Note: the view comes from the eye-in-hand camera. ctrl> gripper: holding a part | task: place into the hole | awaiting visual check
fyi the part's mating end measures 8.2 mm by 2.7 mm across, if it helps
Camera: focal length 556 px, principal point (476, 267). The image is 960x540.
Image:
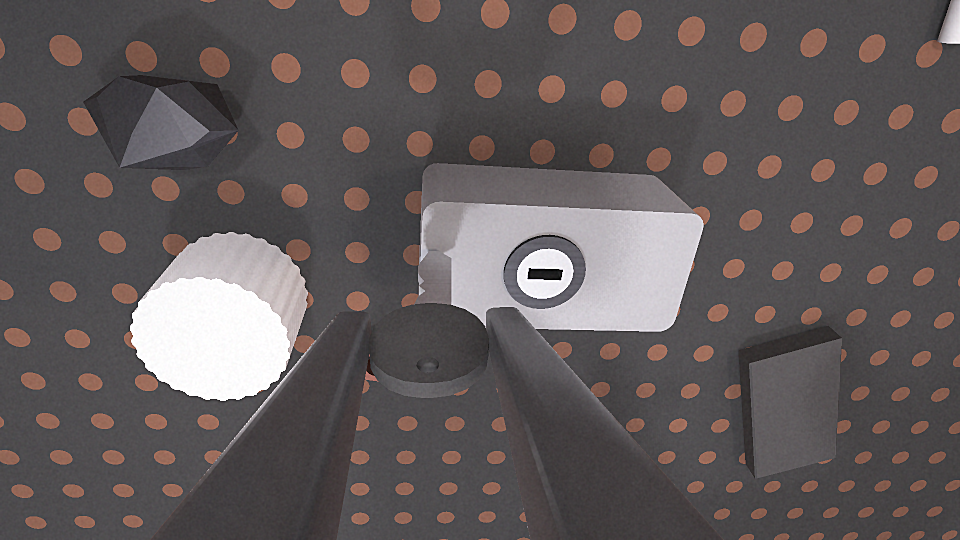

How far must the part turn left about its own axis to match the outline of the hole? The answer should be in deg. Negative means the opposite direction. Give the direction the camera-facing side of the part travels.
-4

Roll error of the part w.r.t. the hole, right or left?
Left

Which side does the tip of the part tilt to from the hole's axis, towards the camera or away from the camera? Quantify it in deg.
Towards, 5 degrees

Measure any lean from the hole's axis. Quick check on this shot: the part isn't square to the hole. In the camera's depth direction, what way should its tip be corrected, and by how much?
Away from the camera, 5°

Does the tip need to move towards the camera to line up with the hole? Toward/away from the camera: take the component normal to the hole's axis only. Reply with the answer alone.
No

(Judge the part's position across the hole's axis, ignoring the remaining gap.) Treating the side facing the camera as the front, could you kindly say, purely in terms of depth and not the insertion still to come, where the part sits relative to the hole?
In front of it

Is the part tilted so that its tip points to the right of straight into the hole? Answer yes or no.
yes

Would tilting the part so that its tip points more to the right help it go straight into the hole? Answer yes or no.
no

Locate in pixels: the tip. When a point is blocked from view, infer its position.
(434, 255)

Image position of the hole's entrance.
(545, 274)

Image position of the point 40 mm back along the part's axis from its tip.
(427, 377)

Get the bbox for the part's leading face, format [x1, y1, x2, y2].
[429, 251, 439, 260]

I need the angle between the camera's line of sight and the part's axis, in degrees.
33 degrees

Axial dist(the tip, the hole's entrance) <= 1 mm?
Yes

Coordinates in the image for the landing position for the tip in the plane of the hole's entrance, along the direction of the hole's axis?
(434, 255)

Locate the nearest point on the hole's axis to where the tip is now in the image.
(545, 274)

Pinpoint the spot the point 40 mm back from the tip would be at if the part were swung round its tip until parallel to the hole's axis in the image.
(438, 361)
